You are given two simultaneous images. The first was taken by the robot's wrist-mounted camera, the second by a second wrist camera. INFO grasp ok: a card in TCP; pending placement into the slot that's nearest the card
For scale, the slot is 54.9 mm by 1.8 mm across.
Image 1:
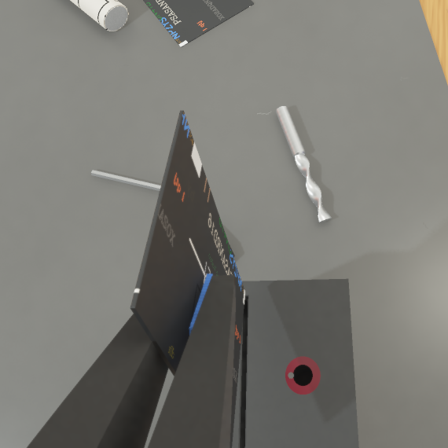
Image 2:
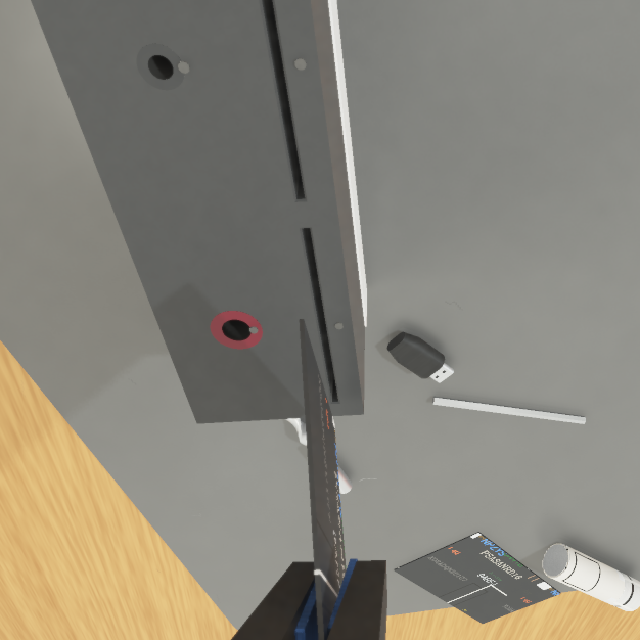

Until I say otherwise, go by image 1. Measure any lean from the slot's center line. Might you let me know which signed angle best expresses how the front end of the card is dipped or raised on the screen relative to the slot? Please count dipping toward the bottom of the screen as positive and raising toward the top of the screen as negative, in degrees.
+19°
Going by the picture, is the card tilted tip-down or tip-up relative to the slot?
tip-down
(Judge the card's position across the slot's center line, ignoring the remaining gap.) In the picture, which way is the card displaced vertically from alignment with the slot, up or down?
Up
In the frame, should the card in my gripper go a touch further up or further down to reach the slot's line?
down
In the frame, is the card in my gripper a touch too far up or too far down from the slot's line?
up
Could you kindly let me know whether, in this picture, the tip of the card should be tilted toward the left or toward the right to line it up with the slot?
The tip should be tilted toward the left.
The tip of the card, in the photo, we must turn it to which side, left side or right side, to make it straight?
left
